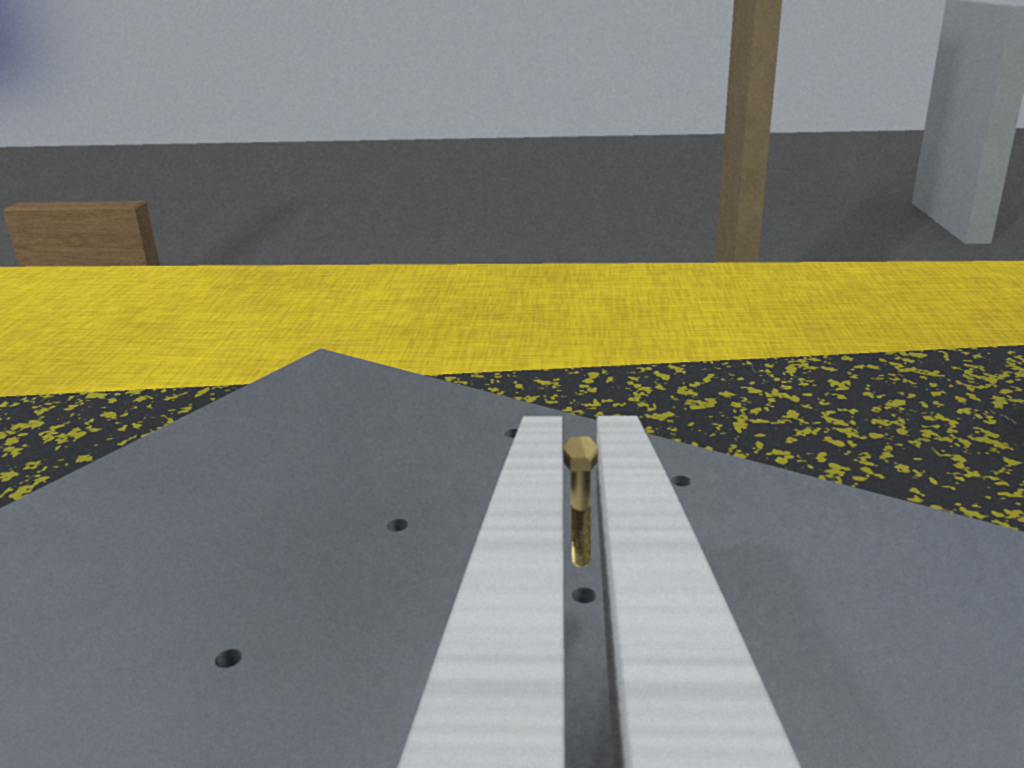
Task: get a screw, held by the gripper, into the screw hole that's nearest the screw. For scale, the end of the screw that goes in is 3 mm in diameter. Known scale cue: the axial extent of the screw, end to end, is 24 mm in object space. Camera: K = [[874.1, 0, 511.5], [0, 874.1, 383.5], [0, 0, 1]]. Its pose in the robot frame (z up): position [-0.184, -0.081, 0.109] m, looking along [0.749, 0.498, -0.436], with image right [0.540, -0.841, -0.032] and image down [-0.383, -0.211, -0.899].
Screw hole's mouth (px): (584, 595)
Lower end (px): (581, 559)
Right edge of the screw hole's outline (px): (596, 595)
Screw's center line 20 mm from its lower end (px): (580, 466)
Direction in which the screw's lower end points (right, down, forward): [0.06, 0.77, 0.64]
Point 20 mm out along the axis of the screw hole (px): (584, 485)
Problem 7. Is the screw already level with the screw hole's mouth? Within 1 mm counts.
No
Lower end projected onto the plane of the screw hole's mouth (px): (581, 593)
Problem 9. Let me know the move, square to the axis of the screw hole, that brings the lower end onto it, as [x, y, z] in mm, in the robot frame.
[-0.1, -0.5, 0.0]
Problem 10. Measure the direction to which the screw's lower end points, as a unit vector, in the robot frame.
[0.21, 0.10, -0.97]
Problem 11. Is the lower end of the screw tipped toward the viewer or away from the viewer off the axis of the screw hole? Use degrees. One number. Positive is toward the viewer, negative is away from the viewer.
-14
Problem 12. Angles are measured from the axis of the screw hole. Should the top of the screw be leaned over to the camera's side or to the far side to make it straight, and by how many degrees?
To the far side, 14 degrees.
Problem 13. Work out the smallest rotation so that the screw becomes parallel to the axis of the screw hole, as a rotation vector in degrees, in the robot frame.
[-6, 12, 0]
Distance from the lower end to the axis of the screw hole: 0.5 mm
